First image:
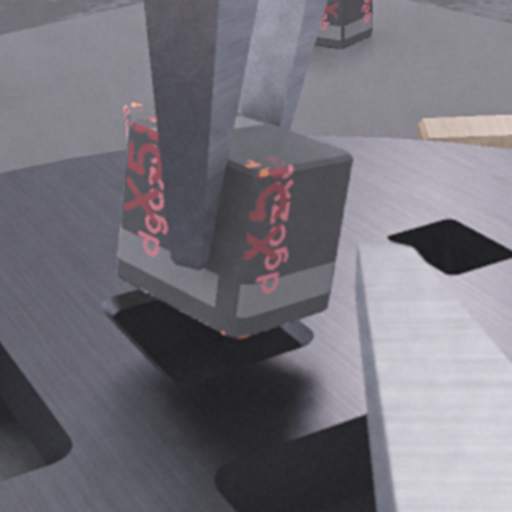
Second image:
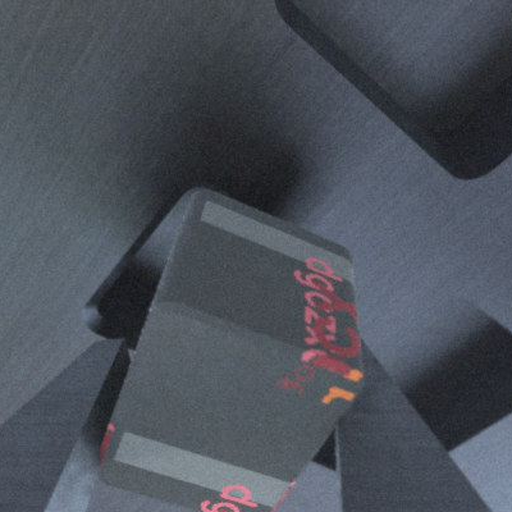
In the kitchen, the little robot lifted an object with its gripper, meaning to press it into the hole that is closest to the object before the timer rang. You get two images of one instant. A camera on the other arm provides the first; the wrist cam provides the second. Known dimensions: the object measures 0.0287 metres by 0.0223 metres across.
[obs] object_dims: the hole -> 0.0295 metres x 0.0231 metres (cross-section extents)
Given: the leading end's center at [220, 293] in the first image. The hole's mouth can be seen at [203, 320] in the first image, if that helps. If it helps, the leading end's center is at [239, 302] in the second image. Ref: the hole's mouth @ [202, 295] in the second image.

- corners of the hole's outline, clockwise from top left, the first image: [107, 303], [223, 270], [308, 338], [181, 379]
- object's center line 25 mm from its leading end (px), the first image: [239, 142]
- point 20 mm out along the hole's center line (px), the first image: [196, 212]
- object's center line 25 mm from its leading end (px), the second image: [218, 430]
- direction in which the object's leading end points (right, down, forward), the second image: [0.03, -0.65, 0.76]
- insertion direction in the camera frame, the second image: [-0.11, -0.73, 0.67]
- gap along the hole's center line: 9 mm
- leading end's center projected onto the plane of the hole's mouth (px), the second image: [235, 263]
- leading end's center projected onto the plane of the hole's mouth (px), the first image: [223, 341]
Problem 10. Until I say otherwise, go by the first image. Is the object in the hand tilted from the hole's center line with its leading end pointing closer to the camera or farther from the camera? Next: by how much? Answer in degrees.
closer, 5°
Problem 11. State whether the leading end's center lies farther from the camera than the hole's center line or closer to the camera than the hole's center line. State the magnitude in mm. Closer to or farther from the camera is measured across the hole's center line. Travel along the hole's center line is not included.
closer, 7 mm
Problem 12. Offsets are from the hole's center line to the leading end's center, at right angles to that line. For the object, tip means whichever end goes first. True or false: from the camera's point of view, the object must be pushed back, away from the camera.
True
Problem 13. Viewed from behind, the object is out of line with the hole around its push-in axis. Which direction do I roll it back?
Clockwise
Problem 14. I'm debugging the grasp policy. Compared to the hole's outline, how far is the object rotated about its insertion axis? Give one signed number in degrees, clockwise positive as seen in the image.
-17°
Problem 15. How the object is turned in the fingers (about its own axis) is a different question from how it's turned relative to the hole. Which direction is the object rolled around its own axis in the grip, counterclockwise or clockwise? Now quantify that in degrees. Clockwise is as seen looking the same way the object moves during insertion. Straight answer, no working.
clockwise, 26°
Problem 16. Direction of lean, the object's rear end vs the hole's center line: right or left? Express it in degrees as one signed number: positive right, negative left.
10
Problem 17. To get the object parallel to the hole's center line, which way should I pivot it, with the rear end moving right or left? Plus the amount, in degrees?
left, 10°
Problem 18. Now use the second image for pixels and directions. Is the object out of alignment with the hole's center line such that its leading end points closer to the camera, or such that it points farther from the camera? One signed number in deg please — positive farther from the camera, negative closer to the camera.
7
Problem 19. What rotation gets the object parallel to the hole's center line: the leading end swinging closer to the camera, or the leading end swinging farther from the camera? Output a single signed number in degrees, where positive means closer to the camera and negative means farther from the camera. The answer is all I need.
7
